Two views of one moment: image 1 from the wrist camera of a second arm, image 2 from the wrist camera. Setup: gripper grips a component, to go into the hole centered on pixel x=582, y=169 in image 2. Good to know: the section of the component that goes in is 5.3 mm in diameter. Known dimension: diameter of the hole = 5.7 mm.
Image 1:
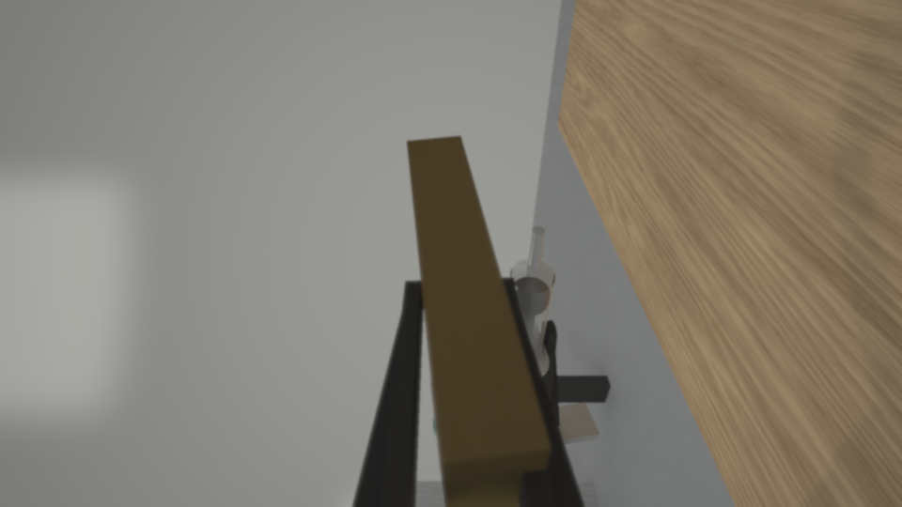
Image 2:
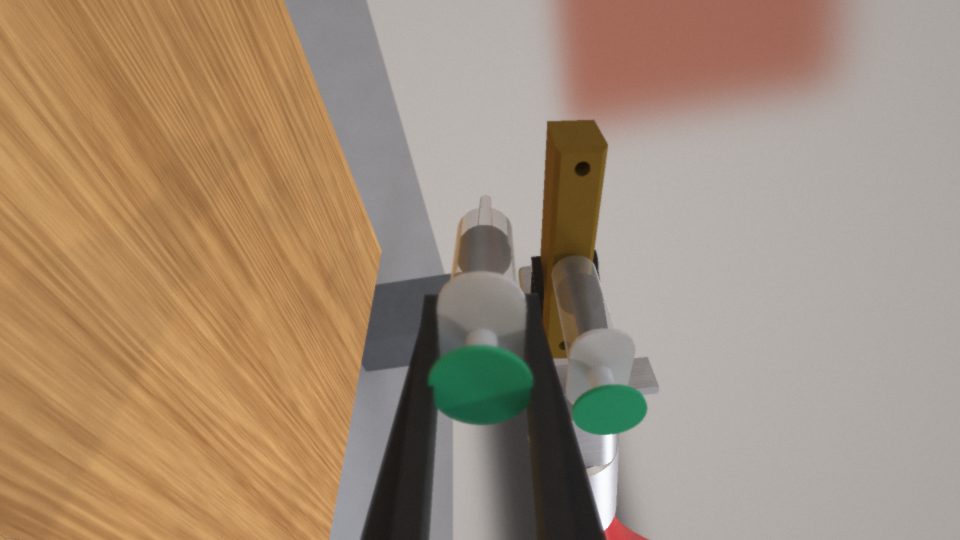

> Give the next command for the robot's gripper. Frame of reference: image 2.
Tilt the component's tail end 3.8° away from the viewer, pivoting on its tip. Shift the component 36.1 mm to the right and 3.1 mm toward the viewer. Then guide it straight in.
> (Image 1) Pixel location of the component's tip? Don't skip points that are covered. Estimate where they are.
(538, 230)
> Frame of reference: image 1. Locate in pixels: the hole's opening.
(438, 218)
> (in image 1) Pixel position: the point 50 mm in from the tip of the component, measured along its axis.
(527, 312)
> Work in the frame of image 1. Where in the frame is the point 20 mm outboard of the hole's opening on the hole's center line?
(441, 257)
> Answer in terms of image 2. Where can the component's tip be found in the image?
(485, 200)
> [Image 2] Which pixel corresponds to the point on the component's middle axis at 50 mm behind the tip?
(483, 274)
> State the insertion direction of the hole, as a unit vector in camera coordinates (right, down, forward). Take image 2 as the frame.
[0.00, -0.59, 0.81]
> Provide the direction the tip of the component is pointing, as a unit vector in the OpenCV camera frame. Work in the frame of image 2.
[0.02, -0.54, 0.84]
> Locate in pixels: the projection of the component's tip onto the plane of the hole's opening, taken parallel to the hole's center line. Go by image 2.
(485, 198)
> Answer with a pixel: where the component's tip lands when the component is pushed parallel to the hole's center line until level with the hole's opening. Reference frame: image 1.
(539, 226)
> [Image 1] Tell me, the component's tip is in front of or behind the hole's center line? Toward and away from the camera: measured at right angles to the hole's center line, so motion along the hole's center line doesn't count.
in front
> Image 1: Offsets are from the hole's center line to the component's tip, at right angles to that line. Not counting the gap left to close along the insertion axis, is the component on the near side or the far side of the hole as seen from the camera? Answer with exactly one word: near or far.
near
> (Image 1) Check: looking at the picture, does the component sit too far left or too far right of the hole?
Too far right
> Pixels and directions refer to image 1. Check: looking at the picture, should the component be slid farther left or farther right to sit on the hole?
Farther left
